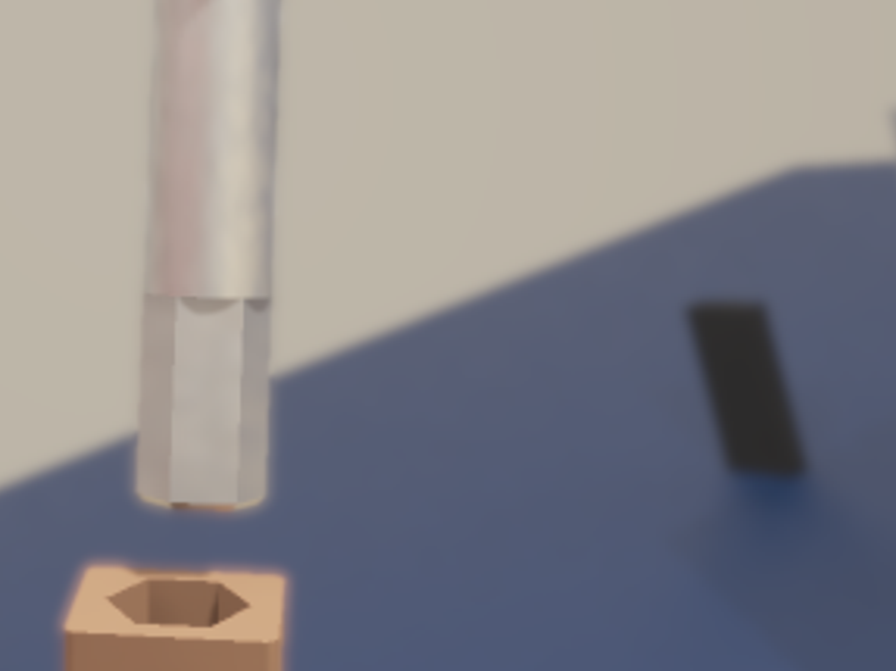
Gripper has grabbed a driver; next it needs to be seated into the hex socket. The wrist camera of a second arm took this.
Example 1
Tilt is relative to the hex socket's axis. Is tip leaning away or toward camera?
toward

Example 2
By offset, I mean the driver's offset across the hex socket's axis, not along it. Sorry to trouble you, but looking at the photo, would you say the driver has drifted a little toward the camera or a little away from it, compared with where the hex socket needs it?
away

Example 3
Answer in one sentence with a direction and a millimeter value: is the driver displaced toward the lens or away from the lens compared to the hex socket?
It is displaced 4.9 mm away from the lens.

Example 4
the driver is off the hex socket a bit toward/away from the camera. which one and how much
away, 4.9 mm

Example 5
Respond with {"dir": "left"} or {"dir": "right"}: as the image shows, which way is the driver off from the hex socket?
{"dir": "right"}
